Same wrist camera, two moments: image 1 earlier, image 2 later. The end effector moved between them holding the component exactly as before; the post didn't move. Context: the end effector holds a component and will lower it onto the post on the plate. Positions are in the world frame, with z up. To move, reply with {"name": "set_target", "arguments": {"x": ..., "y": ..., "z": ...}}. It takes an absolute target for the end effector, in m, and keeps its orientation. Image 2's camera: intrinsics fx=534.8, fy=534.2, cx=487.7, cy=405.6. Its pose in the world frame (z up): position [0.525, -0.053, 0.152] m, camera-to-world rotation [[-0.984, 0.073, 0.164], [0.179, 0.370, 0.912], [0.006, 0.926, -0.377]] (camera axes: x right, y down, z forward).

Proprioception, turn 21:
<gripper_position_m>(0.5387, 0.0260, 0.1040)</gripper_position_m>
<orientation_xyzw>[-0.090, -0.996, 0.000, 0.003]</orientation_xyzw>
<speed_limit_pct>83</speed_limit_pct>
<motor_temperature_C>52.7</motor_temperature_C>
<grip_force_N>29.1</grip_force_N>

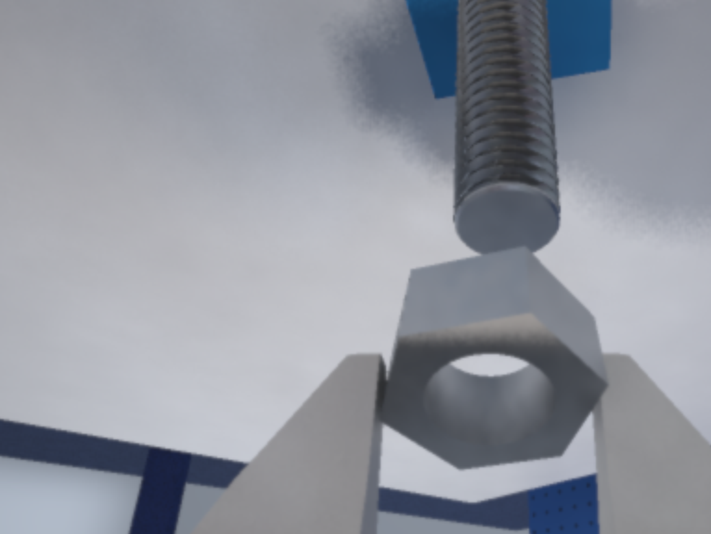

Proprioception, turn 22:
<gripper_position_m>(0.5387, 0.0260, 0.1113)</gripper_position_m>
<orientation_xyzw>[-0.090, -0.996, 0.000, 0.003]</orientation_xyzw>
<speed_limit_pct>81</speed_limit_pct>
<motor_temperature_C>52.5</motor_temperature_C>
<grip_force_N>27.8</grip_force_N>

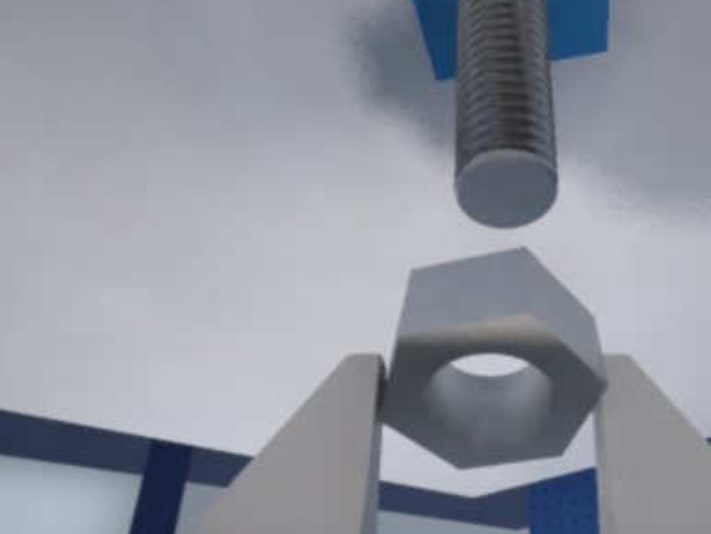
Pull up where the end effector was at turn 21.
(0.5387, 0.0260, 0.1040)
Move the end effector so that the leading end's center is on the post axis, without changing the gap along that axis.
{"name": "set_target", "arguments": {"x": 0.5344, "y": 0.0208, "z": 0.1113}}
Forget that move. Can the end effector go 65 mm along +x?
{"name": "set_target", "arguments": {"x": 0.6037, "y": 0.0260, "z": 0.1113}}
